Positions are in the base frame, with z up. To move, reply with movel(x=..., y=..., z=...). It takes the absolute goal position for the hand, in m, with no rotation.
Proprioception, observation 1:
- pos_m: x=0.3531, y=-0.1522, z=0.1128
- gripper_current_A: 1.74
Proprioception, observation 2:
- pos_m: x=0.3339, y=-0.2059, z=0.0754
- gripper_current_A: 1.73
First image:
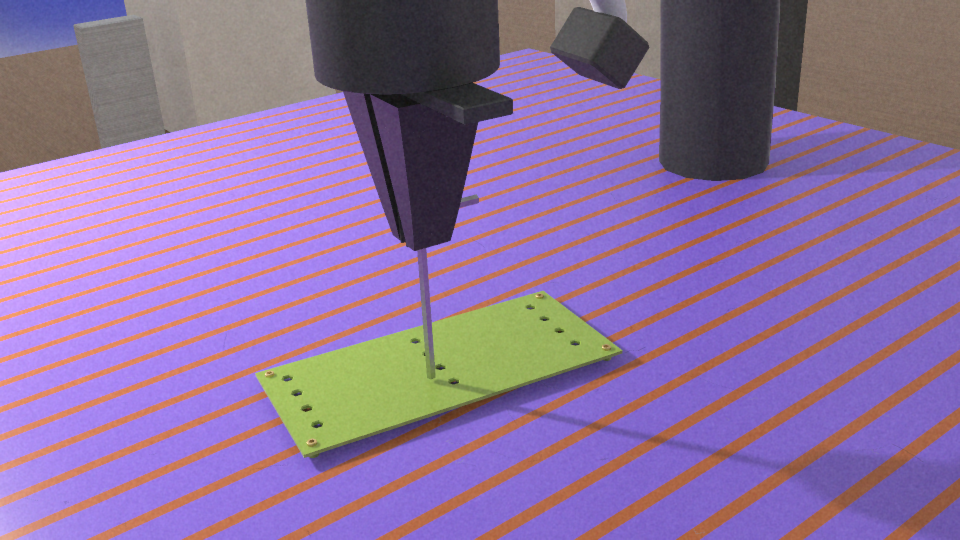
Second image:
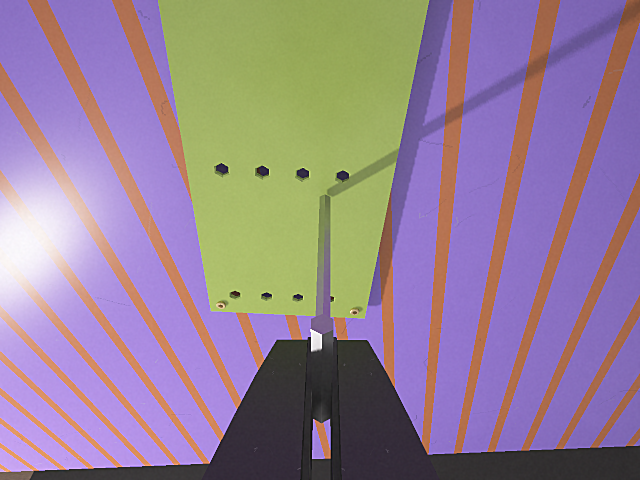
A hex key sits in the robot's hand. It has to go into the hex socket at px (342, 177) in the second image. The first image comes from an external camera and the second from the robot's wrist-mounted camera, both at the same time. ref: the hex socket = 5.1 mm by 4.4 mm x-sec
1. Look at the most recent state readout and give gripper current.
1.73 A

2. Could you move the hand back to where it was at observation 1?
movel(x=0.3531, y=-0.1522, z=0.1128)

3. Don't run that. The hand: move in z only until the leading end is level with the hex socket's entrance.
movel(x=0.3339, y=-0.2059, z=0.0736)
